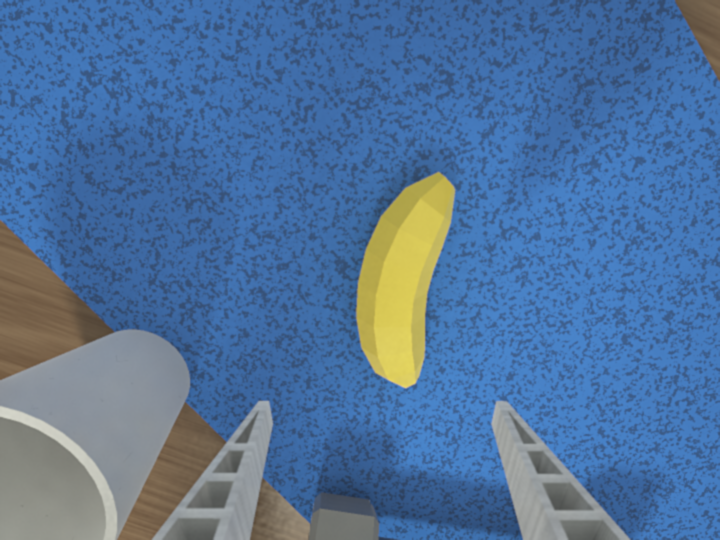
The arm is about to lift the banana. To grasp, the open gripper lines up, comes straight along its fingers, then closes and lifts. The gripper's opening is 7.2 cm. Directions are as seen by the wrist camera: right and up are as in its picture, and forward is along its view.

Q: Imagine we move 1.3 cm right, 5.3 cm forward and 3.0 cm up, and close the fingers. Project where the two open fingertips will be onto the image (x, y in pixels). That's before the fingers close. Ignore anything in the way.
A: (324, 305) and (483, 304)

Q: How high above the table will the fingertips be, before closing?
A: 0.8 cm

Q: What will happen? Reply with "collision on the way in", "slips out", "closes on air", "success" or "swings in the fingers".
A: success
